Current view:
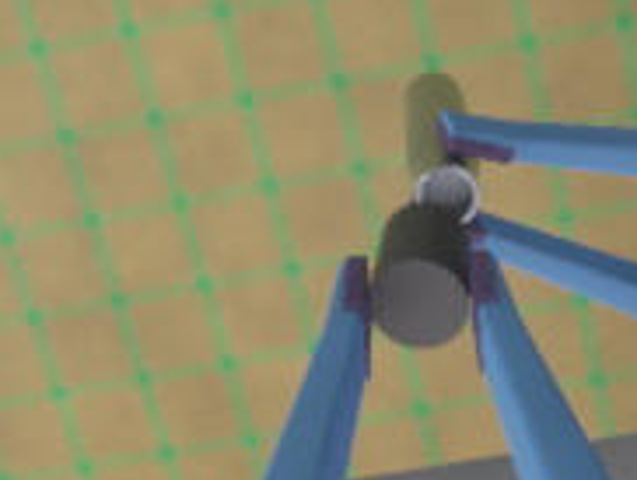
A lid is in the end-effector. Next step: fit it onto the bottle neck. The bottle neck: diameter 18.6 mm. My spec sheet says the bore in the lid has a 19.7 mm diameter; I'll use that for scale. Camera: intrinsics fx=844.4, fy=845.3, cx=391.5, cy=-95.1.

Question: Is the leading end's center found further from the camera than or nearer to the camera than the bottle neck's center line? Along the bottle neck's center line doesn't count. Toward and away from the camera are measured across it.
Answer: nearer

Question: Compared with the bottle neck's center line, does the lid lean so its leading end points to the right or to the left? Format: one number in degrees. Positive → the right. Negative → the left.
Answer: 8

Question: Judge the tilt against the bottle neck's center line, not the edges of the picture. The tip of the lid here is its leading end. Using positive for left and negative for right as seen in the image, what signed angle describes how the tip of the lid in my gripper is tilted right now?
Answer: -8°

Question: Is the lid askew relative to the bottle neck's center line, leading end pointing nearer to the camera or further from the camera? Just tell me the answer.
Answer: nearer
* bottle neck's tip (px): [448, 197]
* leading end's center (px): [426, 242]
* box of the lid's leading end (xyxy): [381, 201, 471, 282]
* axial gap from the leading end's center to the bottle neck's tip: 26.6 mm
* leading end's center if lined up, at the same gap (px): [455, 246]
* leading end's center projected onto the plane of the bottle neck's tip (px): [422, 193]
